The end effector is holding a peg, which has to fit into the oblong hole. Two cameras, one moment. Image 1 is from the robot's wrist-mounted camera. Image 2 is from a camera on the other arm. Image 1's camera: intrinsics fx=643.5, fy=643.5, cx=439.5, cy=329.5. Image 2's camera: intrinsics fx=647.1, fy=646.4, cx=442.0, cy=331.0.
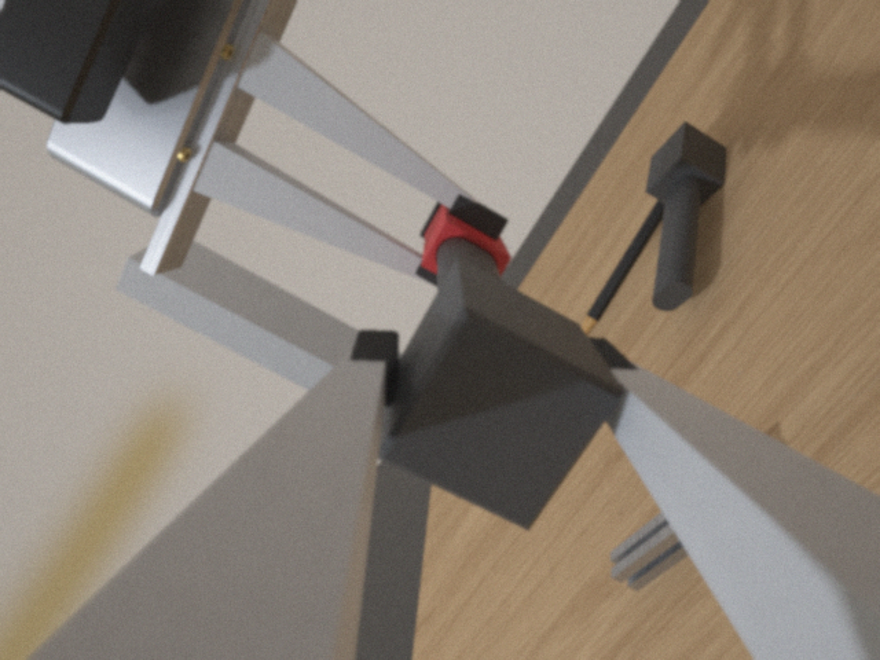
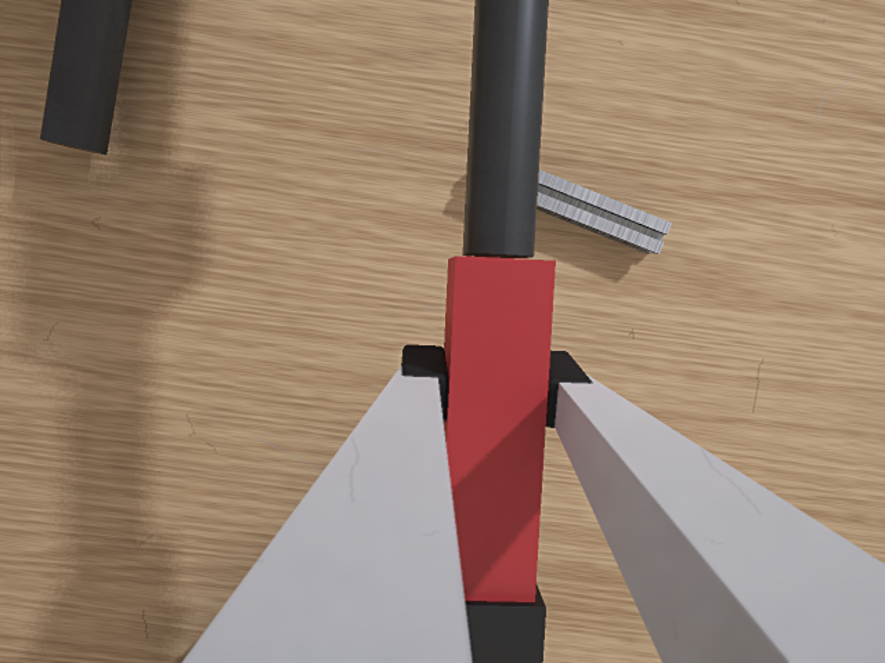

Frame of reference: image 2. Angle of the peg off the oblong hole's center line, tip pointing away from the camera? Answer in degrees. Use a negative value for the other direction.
0

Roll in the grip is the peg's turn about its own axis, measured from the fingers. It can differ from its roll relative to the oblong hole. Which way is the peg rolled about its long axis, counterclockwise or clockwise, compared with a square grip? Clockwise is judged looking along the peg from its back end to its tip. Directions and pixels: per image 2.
Clockwise
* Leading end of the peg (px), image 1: (466, 262)
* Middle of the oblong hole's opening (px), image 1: (466, 261)
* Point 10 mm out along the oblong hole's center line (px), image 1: (468, 269)
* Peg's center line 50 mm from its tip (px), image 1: (476, 311)
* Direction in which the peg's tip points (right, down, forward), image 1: [0.00, -0.31, 0.95]
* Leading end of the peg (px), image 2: (497, 256)
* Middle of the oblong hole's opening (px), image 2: (496, 259)
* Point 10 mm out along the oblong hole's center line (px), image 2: (499, 198)
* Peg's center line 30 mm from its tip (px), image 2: (506, 69)
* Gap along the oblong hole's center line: 0.6 mm
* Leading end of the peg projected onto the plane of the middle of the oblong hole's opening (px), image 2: (496, 259)
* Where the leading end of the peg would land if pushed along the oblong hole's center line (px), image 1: (466, 261)
